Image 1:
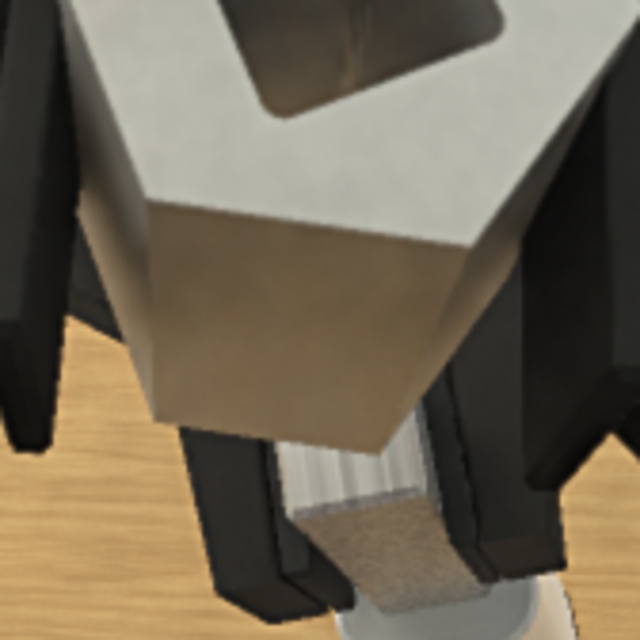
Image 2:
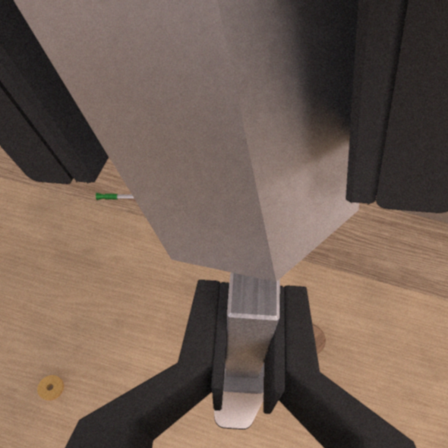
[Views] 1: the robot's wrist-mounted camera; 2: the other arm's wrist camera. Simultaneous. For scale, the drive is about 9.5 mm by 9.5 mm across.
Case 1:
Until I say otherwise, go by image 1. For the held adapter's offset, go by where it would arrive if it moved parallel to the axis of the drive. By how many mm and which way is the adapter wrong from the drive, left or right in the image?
2.0 mm right
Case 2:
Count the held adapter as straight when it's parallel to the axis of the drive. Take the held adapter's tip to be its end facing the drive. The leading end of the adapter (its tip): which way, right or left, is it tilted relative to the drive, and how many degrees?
Left, 13°
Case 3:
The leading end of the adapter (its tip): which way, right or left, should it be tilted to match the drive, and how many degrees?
Right, 13°
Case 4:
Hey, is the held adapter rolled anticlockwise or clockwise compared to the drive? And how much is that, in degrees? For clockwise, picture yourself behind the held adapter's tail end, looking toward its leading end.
14° anticlockwise
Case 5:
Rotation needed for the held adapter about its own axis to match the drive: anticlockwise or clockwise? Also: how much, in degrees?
14° clockwise
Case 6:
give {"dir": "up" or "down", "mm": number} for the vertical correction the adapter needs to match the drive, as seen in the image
{"dir": "down", "mm": 3.0}
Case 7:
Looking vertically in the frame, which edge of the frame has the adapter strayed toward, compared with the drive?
The top edge
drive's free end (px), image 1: [344, 432]
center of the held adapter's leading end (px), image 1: [291, 247]
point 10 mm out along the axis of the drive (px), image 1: [319, 396]
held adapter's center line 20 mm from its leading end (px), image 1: [314, 116]
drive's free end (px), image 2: [254, 293]
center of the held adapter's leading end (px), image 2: [252, 197]
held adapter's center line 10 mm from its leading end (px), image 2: [236, 124]
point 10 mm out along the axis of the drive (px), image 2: [259, 267]
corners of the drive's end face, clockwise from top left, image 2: [233, 272], [276, 275], [276, 316], [230, 312]
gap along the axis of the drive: 30.8 mm
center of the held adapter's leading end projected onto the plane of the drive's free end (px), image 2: [240, 306]
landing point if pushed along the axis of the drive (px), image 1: [372, 383]
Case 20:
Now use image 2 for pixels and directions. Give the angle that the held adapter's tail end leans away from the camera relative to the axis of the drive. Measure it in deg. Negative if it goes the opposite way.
+1
